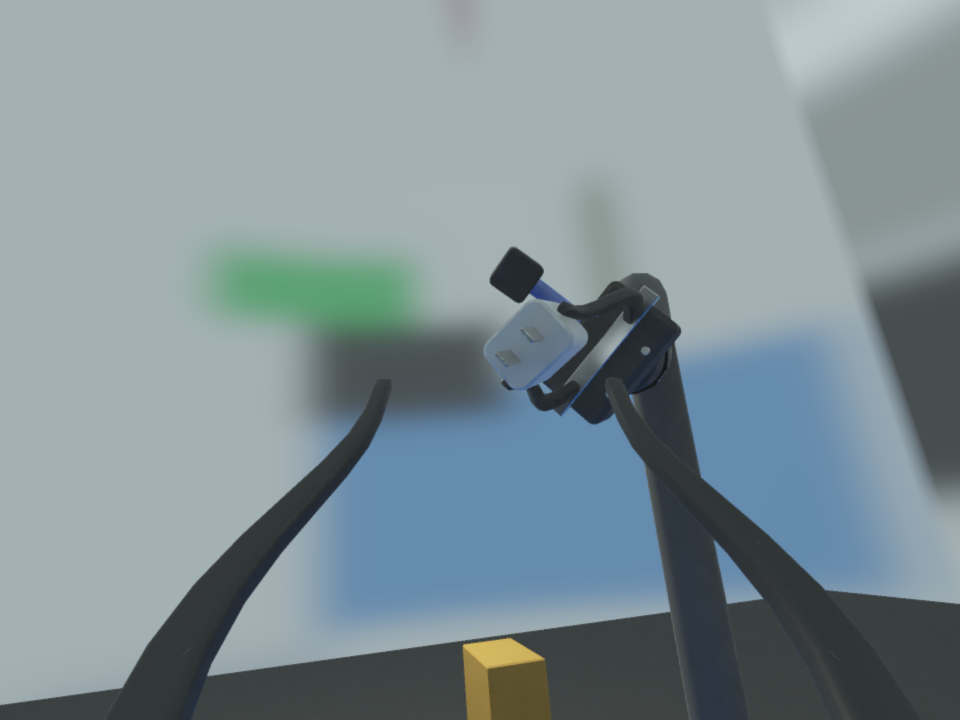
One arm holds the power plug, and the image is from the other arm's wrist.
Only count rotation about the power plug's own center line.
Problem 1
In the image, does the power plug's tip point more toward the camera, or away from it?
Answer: toward

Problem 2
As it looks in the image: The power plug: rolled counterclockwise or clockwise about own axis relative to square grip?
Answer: clockwise
